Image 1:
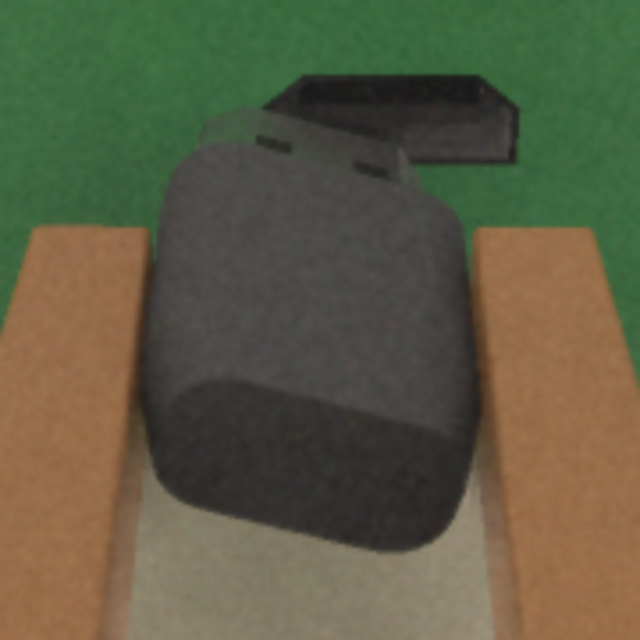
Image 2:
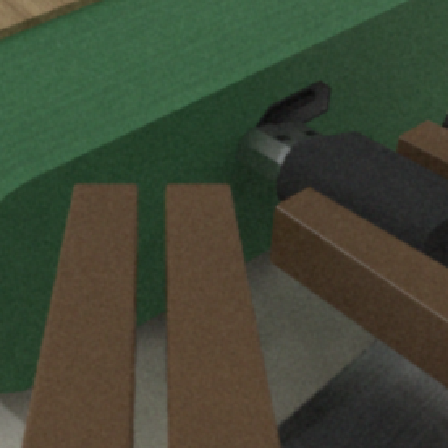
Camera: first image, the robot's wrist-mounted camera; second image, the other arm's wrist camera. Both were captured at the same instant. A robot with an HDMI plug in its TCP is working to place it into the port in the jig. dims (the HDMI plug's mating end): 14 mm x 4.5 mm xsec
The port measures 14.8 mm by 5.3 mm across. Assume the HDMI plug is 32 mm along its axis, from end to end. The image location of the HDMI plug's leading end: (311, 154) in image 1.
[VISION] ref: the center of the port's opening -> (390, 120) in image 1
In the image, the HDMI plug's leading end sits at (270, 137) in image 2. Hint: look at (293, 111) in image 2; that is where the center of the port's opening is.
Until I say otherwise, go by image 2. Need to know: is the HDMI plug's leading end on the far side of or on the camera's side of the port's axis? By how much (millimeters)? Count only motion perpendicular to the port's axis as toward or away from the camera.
2.2 mm to the camera's side
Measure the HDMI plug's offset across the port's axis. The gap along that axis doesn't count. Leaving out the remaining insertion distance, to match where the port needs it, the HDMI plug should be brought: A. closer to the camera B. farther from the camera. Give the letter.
B
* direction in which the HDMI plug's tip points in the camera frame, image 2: [-0.65, -0.47, 0.60]
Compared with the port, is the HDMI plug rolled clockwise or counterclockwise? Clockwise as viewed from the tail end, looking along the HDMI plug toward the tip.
clockwise
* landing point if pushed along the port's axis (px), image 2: (269, 137)
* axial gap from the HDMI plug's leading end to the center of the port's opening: 0.2 mm
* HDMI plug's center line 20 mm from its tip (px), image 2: (380, 200)
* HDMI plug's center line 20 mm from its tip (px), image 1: (311, 333)
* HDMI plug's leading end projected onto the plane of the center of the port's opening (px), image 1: (311, 153)
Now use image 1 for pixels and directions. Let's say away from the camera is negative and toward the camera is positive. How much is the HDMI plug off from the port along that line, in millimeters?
-2.2 mm
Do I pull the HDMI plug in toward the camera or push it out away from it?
Pull it in toward the camera, 2.2 mm.
